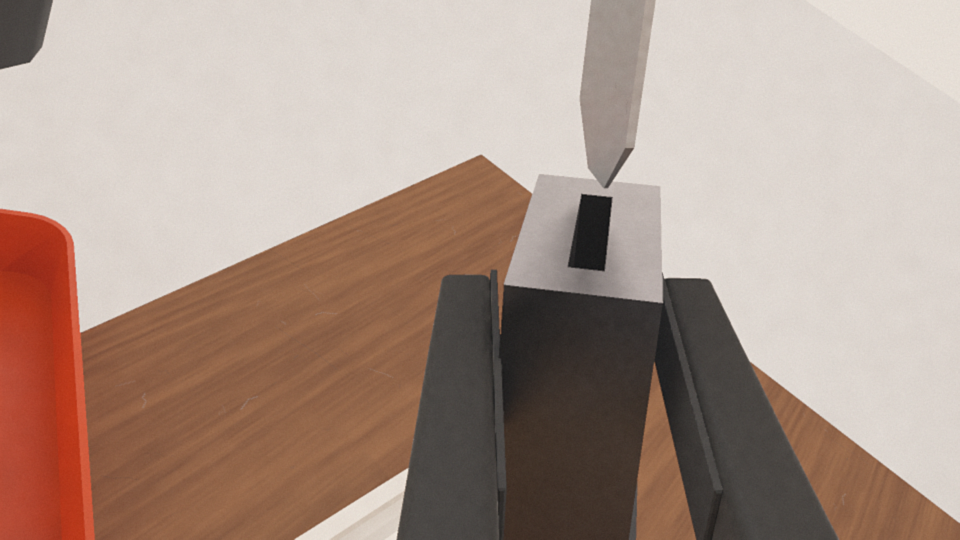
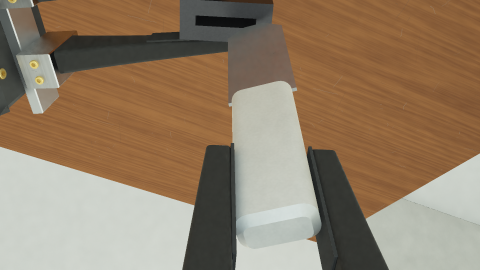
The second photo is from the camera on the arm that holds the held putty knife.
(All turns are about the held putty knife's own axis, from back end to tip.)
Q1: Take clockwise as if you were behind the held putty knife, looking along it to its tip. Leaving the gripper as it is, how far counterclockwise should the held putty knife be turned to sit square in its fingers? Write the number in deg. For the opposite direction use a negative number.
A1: -18

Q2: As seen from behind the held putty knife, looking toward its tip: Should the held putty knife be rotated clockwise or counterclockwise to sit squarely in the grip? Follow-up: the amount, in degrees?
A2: clockwise, 18°

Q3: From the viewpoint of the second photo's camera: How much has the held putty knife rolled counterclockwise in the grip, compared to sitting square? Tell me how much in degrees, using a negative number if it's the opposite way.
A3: 18
